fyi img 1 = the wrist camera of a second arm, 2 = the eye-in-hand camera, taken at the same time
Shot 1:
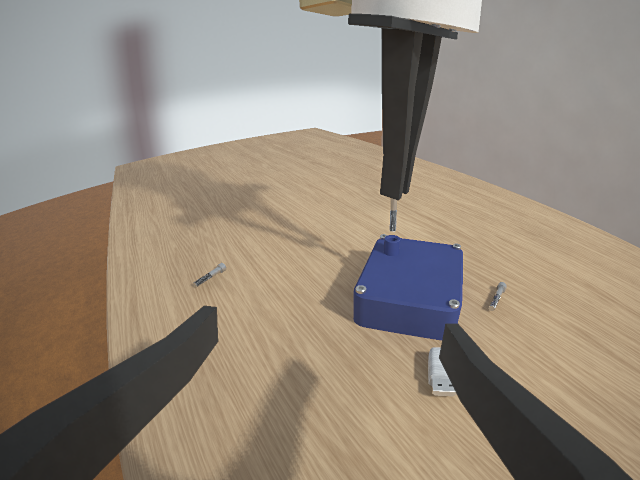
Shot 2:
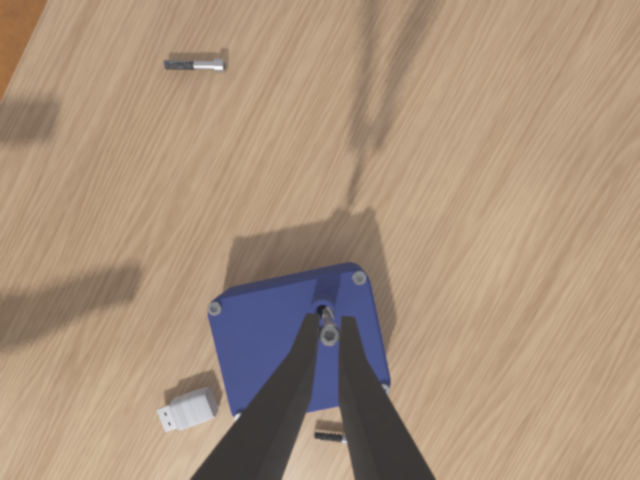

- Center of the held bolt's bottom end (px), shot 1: [392, 230]
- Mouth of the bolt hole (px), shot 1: [392, 238]
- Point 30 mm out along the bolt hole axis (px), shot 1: [394, 200]
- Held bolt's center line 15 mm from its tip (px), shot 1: [393, 211]
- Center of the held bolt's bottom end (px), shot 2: [328, 312]
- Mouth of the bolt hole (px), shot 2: [322, 311]
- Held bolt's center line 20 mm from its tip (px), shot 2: [328, 324]
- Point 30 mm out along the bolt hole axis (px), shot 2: [322, 332]
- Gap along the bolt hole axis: 5.2 mm
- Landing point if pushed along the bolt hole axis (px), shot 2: [327, 309]
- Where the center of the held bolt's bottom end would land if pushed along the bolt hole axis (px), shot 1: [392, 236]
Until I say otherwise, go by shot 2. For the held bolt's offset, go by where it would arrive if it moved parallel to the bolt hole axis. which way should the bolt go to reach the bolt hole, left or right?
left
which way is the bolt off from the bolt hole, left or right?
right
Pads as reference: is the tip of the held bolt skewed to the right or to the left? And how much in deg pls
2° left
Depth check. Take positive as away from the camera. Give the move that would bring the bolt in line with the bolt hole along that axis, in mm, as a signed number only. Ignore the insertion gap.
+1.0
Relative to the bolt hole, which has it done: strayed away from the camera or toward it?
toward
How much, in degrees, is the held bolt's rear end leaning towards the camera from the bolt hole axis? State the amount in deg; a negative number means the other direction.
1
